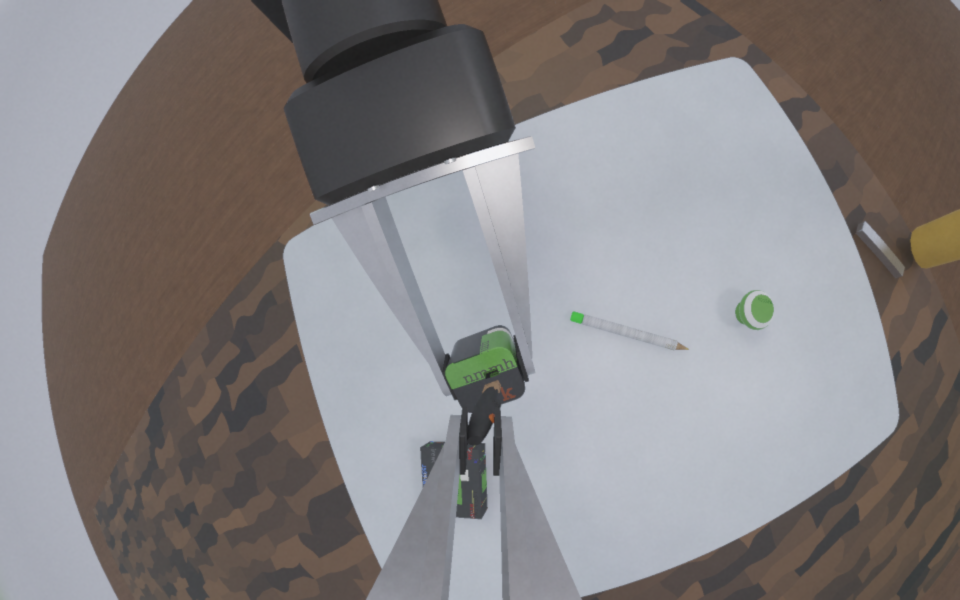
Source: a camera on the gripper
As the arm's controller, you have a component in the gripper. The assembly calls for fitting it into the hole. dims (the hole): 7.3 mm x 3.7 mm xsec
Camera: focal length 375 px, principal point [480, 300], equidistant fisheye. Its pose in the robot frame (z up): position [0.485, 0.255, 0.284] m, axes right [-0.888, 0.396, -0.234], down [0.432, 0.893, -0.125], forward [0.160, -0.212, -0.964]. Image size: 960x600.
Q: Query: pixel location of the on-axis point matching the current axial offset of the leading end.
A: [490, 383]
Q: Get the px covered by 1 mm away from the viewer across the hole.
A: 1.8
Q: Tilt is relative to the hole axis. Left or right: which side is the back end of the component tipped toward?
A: Left
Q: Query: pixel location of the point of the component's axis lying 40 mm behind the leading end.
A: [475, 438]
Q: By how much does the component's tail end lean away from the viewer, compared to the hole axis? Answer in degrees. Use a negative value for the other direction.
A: 4
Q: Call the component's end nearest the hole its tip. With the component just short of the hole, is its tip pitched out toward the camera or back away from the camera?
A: Out toward the camera
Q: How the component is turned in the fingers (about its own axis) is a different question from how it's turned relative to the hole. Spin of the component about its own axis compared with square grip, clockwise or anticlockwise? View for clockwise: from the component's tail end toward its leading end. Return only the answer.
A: Anticlockwise
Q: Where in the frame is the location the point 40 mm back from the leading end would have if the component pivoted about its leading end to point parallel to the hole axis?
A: [490, 433]
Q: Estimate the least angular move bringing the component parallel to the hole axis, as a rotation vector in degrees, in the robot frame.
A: [0, -8, 4]
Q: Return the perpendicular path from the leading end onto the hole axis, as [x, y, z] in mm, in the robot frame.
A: [0.7, -1.2, 0.5]
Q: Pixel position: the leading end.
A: [493, 385]
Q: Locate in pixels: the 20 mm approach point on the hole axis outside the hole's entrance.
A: [490, 393]
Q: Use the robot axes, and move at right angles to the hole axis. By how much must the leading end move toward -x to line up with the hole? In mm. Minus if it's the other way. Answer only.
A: -0.7
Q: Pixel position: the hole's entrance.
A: [491, 373]
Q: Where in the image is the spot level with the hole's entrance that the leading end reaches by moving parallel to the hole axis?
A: [493, 375]
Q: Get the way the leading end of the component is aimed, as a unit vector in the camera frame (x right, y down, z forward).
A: [0.19, -0.30, 0.93]
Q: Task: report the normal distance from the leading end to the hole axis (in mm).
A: 1.4 mm
